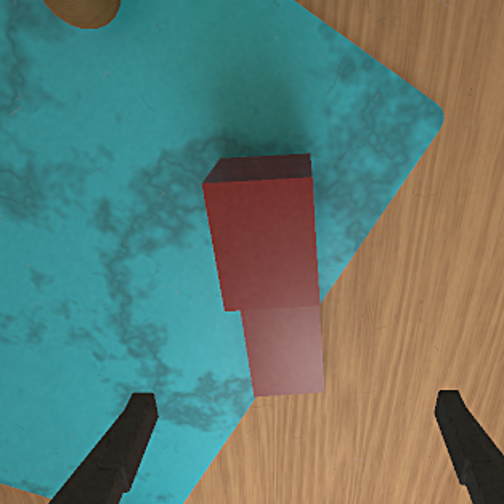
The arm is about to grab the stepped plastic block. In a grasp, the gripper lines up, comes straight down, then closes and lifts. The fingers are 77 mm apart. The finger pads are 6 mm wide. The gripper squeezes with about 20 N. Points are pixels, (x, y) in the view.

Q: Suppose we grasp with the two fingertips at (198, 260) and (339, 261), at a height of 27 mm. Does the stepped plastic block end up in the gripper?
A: Yes
